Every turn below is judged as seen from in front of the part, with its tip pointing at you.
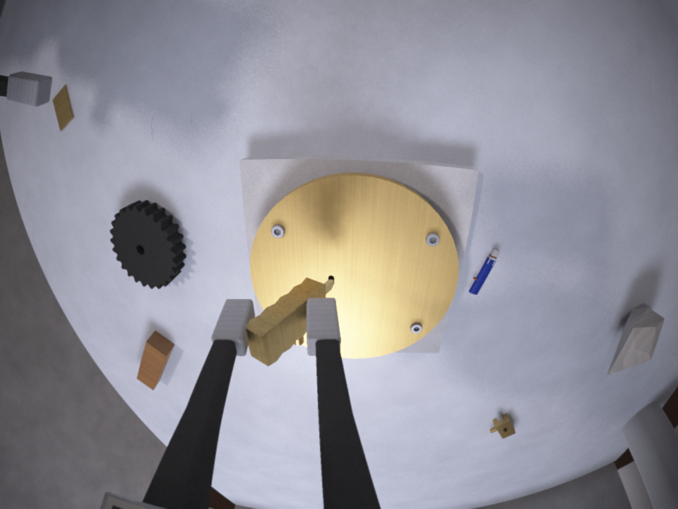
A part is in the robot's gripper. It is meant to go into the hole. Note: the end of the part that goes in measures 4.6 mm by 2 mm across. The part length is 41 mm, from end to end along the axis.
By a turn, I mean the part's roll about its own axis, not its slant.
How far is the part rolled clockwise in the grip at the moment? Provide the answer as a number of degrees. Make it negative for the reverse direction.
1.2

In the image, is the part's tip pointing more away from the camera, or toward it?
Away
